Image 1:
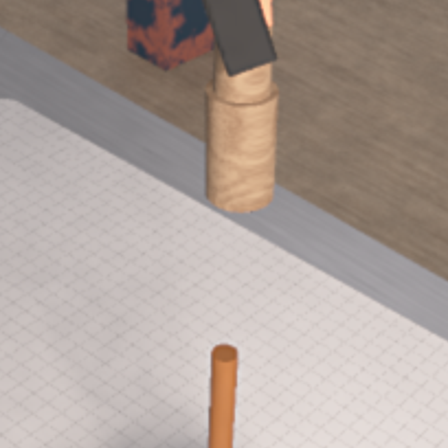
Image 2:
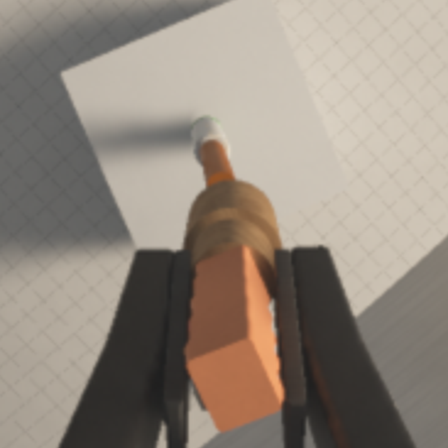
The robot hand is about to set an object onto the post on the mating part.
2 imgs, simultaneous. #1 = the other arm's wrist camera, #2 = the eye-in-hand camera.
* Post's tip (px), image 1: (225, 352)
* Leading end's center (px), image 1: (239, 194)
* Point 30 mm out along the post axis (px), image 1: (230, 251)
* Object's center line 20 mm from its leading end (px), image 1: (241, 105)
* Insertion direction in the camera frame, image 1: [-0.07, 0.67, 0.74]
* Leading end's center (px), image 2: (231, 222)
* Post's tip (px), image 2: (222, 187)
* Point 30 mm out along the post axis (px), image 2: (230, 214)
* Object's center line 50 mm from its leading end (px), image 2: (233, 315)
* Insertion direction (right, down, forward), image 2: [-0.06, -0.01, 1.00]
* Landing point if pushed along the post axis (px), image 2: (219, 180)
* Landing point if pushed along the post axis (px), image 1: (230, 351)
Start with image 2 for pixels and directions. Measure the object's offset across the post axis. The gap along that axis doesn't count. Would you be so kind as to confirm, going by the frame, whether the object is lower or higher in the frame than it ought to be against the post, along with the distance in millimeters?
Higher, 1.5 mm
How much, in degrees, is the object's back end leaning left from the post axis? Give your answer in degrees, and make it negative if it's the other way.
3
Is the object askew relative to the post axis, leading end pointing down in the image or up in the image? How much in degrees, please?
Up, 1°
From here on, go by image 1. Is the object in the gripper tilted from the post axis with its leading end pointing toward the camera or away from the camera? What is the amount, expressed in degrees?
Toward, 3°
